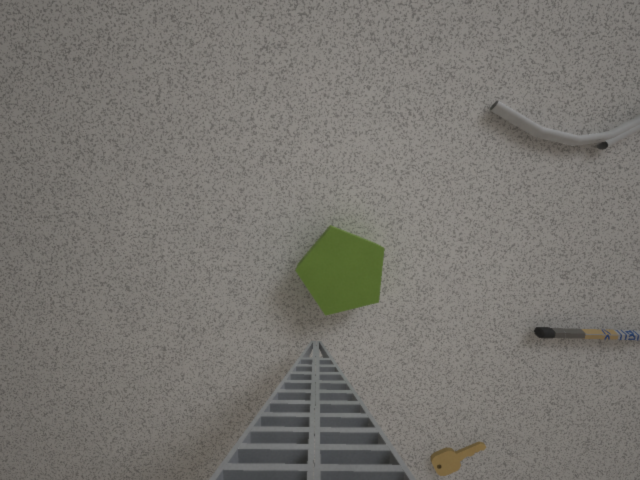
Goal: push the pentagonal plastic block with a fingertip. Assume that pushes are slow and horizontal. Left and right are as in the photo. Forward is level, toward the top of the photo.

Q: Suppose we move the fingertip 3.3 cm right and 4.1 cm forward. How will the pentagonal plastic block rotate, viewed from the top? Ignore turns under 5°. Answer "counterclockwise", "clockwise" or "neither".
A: counterclockwise

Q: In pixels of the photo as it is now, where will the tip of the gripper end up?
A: (364, 287)

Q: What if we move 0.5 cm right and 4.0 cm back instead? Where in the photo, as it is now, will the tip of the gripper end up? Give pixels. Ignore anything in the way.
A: (323, 395)
